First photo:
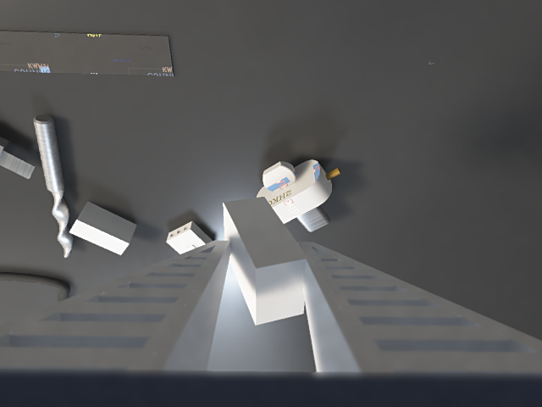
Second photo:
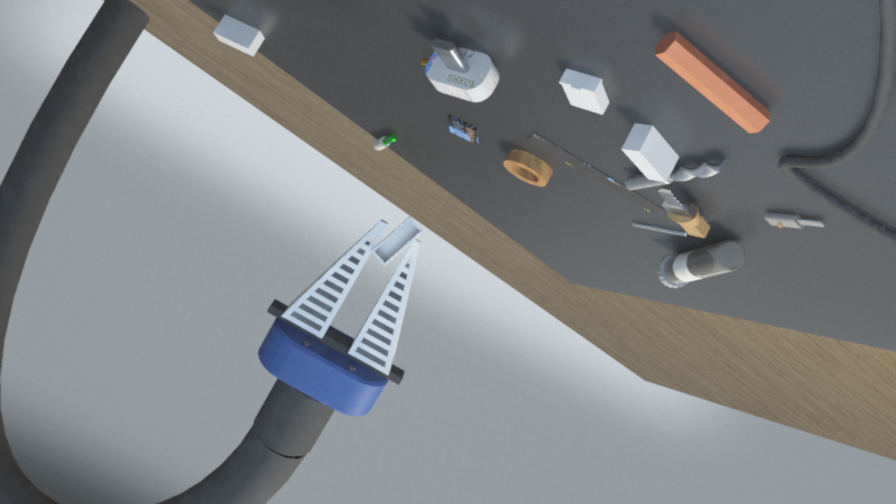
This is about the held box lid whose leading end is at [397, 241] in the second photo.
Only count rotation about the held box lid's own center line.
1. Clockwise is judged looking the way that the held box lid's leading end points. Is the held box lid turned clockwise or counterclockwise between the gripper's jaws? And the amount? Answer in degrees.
18.7° counterclockwise
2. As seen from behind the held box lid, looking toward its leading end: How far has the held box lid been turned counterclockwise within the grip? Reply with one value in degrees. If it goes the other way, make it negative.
18.7
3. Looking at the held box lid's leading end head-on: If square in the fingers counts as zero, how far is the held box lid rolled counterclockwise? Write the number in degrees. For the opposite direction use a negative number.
-18.7
